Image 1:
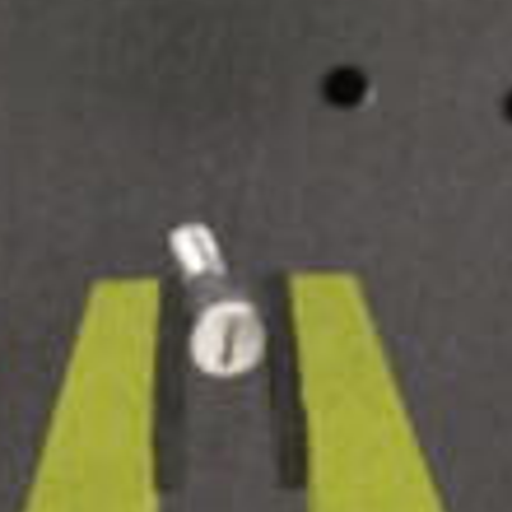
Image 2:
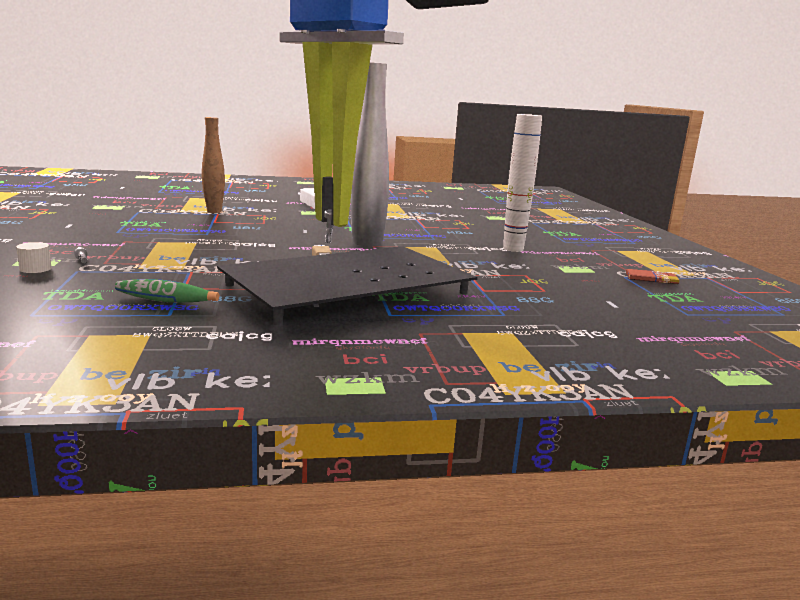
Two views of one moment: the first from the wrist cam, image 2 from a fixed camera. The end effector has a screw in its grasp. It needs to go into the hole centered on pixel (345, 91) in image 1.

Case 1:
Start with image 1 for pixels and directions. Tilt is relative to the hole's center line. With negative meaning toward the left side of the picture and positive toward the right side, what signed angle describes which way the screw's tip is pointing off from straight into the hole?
-10°
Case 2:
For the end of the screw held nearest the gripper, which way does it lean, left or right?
right
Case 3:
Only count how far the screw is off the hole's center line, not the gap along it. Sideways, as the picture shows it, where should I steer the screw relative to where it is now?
Further right
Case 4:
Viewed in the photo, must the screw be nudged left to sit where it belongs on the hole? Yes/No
No
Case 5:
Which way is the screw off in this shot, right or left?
It's off to the left.
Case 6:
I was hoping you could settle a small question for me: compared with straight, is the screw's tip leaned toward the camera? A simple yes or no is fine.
Yes
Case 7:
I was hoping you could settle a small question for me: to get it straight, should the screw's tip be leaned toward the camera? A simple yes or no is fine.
No
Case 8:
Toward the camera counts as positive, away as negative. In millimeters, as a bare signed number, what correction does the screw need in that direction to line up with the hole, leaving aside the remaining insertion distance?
8.5
